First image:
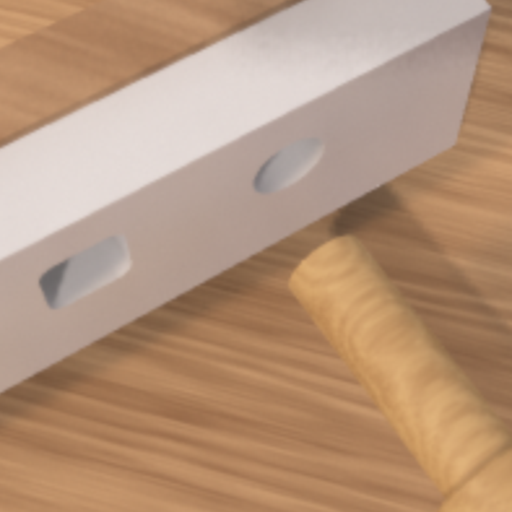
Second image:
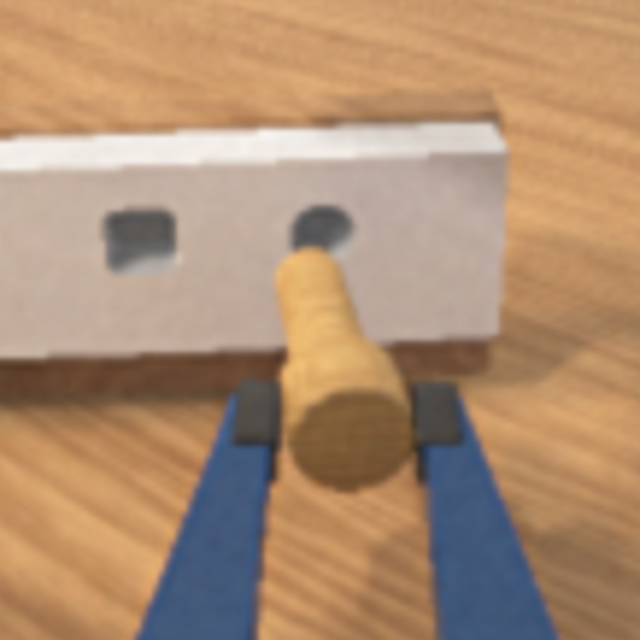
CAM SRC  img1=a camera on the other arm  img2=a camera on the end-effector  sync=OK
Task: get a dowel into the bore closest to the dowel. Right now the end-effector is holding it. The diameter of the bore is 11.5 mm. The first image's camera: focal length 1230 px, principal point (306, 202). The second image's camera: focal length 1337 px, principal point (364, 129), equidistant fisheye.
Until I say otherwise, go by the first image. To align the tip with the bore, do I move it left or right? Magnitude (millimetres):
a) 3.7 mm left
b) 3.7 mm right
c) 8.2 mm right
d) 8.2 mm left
b
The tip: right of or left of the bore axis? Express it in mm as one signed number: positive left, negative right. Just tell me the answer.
3.7
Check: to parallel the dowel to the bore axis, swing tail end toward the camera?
no
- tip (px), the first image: (324, 264)
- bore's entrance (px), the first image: (288, 166)
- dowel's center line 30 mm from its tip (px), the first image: (462, 444)
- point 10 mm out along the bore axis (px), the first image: (328, 221)
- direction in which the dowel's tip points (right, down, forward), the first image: [-0.56, -0.72, 0.42]
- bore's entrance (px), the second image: (322, 235)
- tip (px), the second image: (309, 281)
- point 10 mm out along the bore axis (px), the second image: (328, 261)
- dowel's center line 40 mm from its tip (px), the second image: (343, 403)
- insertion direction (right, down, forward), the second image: [-0.12, -0.36, 0.93]
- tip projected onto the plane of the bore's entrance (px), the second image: (302, 241)
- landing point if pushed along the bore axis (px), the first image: (266, 181)
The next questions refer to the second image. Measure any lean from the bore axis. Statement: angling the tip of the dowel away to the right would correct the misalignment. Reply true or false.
true
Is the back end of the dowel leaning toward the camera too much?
Yes
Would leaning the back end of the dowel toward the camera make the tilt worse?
Yes
